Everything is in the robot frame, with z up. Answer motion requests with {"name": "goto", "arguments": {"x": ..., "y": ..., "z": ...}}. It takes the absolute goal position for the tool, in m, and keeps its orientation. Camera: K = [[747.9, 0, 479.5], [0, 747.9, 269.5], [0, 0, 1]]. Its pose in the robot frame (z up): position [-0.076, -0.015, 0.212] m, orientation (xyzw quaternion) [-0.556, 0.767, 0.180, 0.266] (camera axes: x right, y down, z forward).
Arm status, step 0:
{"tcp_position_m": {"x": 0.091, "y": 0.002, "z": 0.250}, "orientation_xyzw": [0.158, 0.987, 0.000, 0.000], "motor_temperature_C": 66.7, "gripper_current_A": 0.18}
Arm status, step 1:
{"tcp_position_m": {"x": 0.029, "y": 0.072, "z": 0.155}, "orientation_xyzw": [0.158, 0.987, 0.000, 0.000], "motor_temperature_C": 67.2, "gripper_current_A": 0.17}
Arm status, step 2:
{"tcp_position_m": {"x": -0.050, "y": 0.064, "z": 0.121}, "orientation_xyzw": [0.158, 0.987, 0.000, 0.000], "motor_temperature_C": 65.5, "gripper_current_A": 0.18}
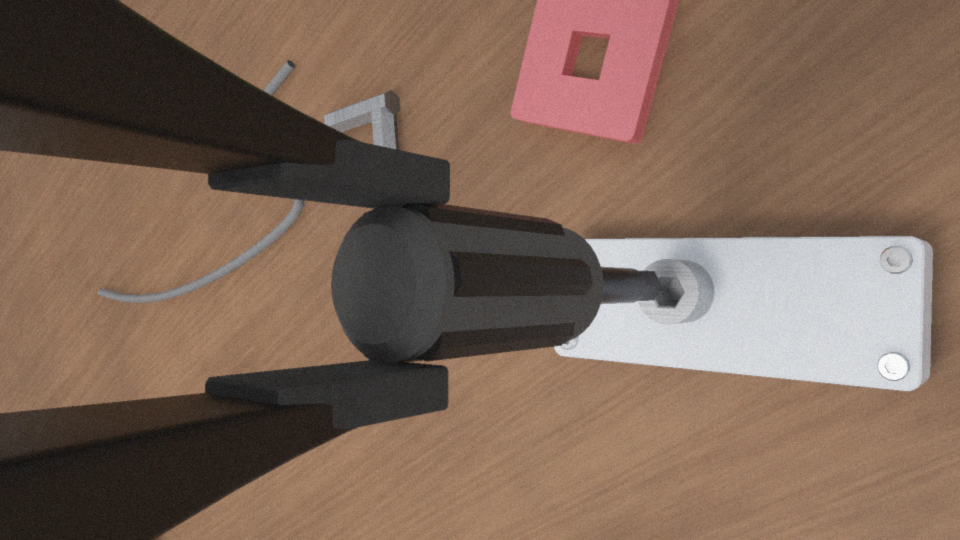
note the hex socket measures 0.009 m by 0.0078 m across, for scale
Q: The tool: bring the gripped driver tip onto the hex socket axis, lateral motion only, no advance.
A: {"name": "goto", "arguments": {"x": -0.052, "y": 0.062, "z": 0.121}}
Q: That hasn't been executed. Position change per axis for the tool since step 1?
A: {"x": -0.079, "y": -0.008, "z": -0.034}
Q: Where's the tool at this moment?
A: {"x": -0.050, "y": 0.064, "z": 0.121}
